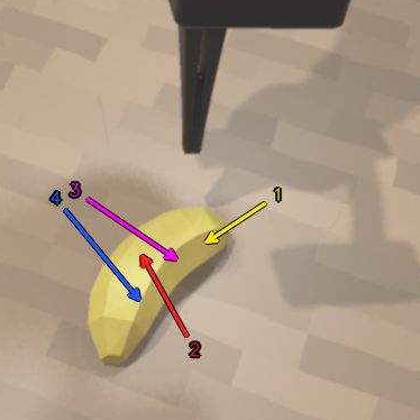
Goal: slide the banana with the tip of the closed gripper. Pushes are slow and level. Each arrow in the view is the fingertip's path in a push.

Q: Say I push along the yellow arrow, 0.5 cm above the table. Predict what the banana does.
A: It slides along with almost no turn.
